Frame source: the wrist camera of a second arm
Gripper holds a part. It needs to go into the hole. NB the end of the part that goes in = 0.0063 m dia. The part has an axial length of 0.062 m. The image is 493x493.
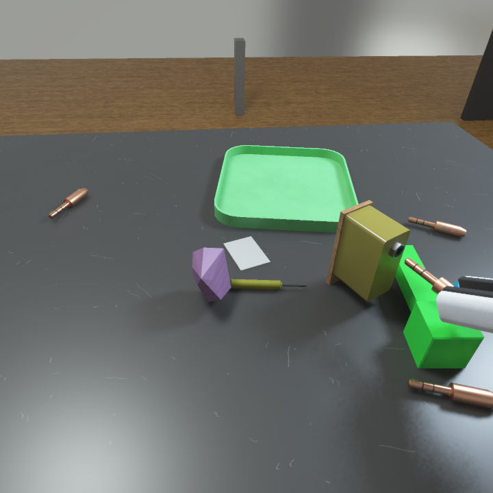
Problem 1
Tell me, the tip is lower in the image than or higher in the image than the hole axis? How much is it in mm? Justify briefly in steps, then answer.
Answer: Tip at [406, 260], hole at [399, 251]
Gap along the axis ≈ 8.0 mm
Pushed straight in, it lands at [398, 254]
Its miss has a component of 2.8 px toward the bottom of the picture
Scale that way ≈ 1.27 px/mm
Offset = 2.8 / 1.27 = 2.2 mm
Answer: Lower, 2.2 mm

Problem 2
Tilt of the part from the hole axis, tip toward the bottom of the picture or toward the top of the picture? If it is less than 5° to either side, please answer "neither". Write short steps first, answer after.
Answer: Tip at [406, 260]
30 mm back along its center line: [437, 283]
If it were straight, that would be at [438, 282]
The difference has a component of 2.0 px toward the bottom of the picture
At about 1.37 px/mm, that's 2.0 / 1.37 = 1.5 mm
Its back end leans asin(1.5 / 30) = 3° that way, so its tip points toward the top of the picture
Answer: neither

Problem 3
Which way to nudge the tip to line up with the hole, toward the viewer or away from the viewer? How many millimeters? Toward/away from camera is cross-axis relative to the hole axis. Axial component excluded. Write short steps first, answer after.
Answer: Tip at [406, 260], hole at [399, 251]
Gap along the axis ≈ 8.0 mm
Pushed straight in, it lands at [398, 254]
Its miss has a component of 1.0 px away from the viewer
Scale that way ≈ 0.51 px/mm
Offset = 1.0 / 0.51 = 2.0 mm
Answer: Toward, 2.0 mm

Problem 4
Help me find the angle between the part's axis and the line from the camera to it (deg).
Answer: 68°

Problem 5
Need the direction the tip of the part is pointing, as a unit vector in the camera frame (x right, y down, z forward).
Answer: [-0.53, -0.57, 0.63]

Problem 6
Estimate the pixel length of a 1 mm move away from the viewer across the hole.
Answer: 0.5
